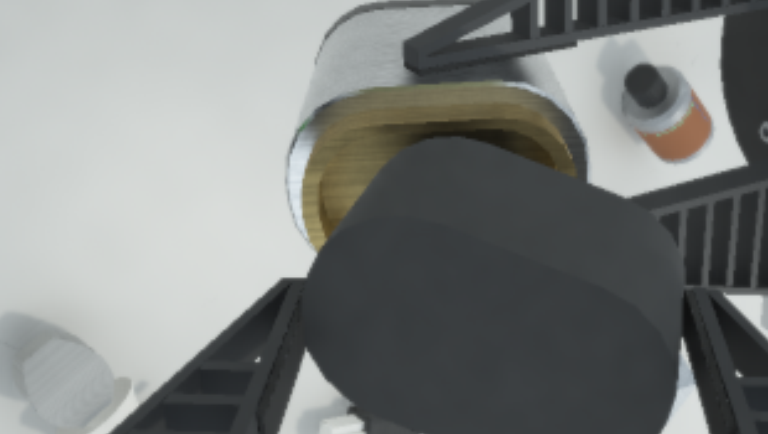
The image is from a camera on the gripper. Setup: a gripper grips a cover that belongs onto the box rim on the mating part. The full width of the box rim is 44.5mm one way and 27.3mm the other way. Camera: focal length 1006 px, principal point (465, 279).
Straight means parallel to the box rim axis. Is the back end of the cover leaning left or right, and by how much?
Left, 16°
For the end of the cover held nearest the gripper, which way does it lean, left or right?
left
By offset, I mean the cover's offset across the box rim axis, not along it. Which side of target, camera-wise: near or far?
Far.
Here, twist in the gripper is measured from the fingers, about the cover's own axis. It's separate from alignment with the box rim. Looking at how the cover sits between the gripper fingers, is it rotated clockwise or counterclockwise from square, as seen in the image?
Clockwise
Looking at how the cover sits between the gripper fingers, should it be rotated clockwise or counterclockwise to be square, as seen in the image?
Counterclockwise
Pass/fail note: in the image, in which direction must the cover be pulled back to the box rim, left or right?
Left
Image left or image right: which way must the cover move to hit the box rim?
Image left
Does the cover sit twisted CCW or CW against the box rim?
It sits twisted 20° CW.
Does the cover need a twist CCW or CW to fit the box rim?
It needs a 20° twist CCW.
